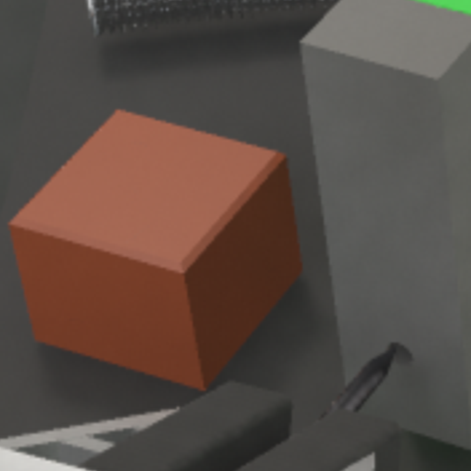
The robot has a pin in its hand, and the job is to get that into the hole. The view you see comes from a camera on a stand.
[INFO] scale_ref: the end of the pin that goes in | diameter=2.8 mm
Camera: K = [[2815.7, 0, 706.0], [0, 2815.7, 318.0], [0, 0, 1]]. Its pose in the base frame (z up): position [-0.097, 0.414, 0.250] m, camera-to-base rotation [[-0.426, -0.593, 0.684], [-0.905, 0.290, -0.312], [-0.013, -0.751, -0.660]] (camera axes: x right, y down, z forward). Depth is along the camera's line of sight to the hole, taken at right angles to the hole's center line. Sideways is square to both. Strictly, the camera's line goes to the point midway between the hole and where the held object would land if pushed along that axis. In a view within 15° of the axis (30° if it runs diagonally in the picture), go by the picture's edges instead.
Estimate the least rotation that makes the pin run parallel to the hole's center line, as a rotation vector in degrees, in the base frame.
[0, 0, 1]
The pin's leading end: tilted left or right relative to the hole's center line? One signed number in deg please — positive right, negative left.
1
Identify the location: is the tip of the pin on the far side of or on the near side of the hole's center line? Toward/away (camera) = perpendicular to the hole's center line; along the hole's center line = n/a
Near side
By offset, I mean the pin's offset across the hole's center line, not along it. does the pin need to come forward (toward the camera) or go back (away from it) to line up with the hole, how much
back, 3.1 mm
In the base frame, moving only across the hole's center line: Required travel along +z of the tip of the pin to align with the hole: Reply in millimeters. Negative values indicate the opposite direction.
-3.1
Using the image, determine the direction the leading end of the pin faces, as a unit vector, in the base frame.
[0.63, -0.78, 0.00]
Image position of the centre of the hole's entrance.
(399, 354)
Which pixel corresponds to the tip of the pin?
(395, 347)
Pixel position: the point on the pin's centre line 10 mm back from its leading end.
(351, 399)
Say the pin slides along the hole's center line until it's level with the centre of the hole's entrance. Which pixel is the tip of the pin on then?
(404, 337)
